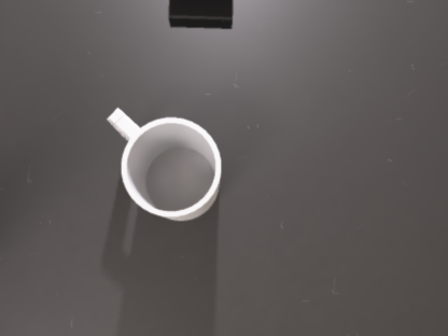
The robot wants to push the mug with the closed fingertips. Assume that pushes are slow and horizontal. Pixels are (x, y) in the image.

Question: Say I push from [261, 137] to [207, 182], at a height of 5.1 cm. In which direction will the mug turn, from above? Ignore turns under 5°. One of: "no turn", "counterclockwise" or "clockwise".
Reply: clockwise
